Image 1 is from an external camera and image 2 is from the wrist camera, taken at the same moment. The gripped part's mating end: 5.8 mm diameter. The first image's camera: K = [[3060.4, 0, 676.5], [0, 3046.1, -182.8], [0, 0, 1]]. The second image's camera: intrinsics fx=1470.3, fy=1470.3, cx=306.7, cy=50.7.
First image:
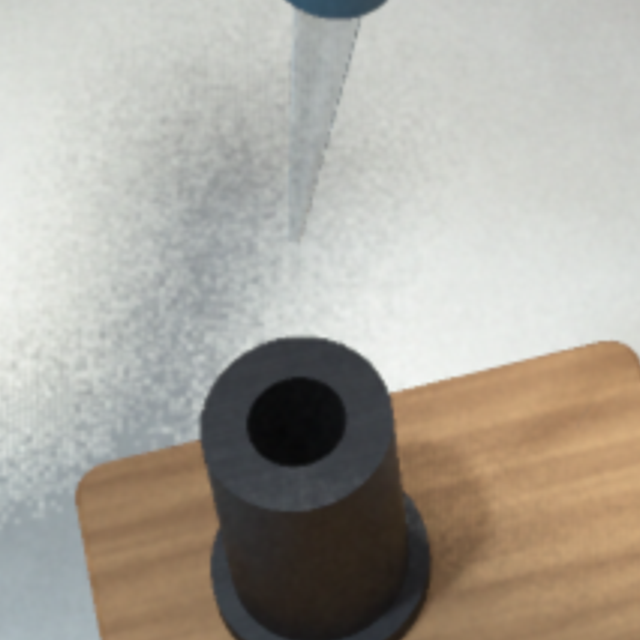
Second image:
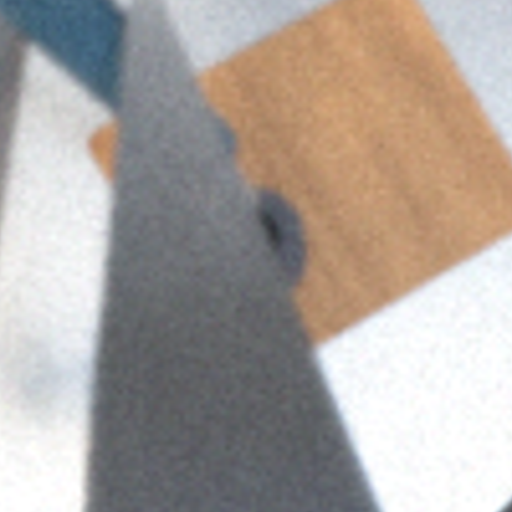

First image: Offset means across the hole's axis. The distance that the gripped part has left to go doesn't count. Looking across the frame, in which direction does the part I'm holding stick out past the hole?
To the right.

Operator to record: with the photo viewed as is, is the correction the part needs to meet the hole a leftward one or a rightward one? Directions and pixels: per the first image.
Leftward

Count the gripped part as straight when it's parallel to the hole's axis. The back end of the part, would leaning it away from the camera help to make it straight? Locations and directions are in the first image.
No

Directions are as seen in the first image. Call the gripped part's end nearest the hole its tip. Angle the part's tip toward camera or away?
away

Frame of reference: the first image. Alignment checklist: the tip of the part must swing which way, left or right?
right

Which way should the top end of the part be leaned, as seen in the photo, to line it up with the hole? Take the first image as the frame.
Left
